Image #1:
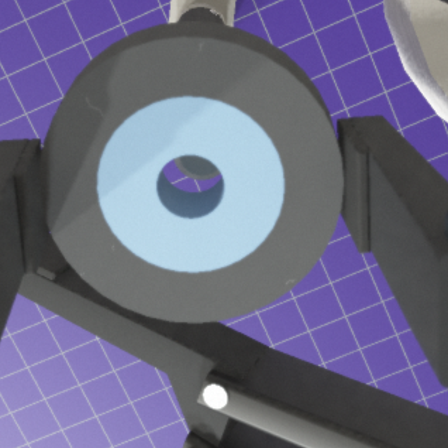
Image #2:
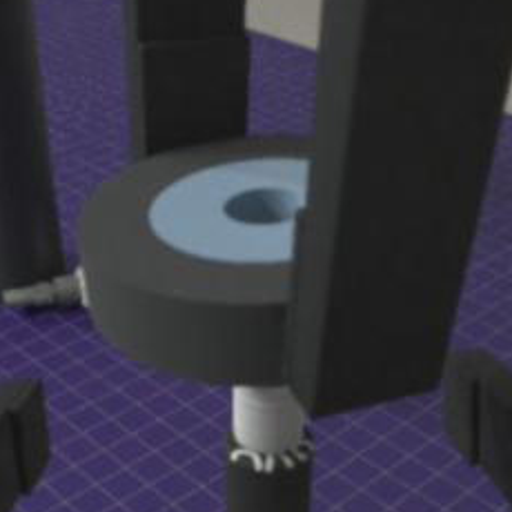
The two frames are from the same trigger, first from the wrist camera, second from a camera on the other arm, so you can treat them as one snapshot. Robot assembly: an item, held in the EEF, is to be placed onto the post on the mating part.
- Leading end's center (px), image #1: (193, 162)
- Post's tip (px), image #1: (201, 154)
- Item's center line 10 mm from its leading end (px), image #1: (190, 184)
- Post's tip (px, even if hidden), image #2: (270, 328)
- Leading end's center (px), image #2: (269, 286)
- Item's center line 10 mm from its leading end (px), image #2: (265, 213)
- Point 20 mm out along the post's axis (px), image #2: (272, 182)
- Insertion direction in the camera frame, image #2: [0.00, 0.78, 0.63]
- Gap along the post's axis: 5 mm
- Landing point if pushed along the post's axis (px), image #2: (269, 323)
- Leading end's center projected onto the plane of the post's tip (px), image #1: (193, 152)
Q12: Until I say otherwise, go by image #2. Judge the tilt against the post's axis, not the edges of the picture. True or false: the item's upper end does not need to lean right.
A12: false
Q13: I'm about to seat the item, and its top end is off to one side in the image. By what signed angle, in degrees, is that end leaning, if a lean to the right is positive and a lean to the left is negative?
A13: -3°
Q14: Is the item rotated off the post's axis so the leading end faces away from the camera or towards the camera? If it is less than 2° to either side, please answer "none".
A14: none
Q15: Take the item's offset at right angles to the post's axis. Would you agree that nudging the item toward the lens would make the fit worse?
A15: No
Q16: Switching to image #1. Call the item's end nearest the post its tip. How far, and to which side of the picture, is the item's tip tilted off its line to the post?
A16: 2° to the right
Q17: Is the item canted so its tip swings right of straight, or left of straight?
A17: Right
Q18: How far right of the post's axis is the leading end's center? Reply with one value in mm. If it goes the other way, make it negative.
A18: -1
